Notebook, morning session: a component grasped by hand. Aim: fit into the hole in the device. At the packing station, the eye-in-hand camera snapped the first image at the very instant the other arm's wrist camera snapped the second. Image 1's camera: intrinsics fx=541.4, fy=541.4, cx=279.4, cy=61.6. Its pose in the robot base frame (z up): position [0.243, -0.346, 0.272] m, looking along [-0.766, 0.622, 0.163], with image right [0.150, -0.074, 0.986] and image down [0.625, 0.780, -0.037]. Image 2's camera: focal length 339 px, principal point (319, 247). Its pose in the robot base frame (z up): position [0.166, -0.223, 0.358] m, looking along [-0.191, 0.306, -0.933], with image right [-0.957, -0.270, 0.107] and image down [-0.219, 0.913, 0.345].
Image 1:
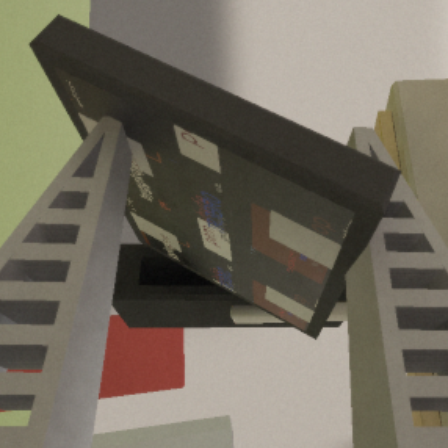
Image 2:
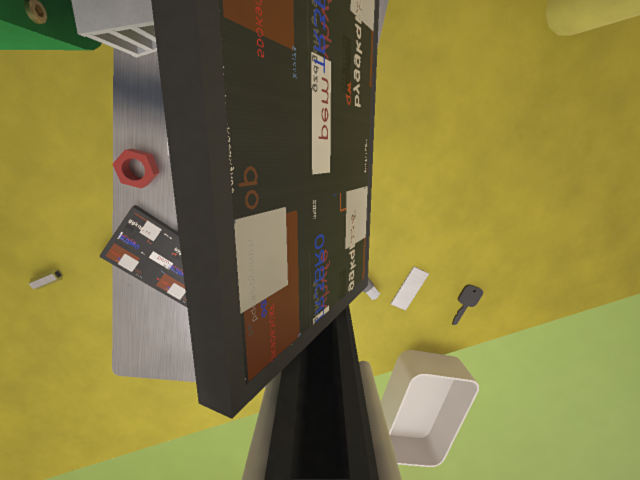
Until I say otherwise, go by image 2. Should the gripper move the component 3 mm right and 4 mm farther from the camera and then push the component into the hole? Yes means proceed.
No. That move goes the wrong way. Tilt the component's rear end 3 degrees closer to the camera, pivoting on its leading end. Roll it 28 degrees counterclockwise, as seen from its rear end. Move the component 3 mm right and 4 mm closer to the camera. Then push it straight in.
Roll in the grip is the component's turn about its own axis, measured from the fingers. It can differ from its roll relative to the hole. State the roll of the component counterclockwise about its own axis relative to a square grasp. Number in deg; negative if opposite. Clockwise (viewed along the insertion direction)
-27
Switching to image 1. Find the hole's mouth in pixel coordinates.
(241, 271)
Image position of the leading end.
(229, 278)
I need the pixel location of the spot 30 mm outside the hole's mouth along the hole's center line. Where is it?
(244, 244)
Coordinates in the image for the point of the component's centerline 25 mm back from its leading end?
(226, 256)
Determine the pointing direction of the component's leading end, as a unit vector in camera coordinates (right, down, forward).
[-0.03, 0.58, 0.81]
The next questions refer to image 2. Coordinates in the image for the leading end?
(308, 330)
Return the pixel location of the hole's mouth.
(319, 347)
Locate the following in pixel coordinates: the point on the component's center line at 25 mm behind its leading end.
(307, 237)
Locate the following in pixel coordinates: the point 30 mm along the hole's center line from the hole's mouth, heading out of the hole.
(320, 234)
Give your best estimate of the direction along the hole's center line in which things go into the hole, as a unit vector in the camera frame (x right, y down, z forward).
[0.00, 0.95, 0.32]
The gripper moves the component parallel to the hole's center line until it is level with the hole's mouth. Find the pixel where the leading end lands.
(308, 338)
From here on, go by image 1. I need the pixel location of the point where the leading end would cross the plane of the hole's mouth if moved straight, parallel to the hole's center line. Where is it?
(229, 280)
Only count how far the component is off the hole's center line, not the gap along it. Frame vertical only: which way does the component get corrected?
Toward the top
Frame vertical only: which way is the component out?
Toward the bottom
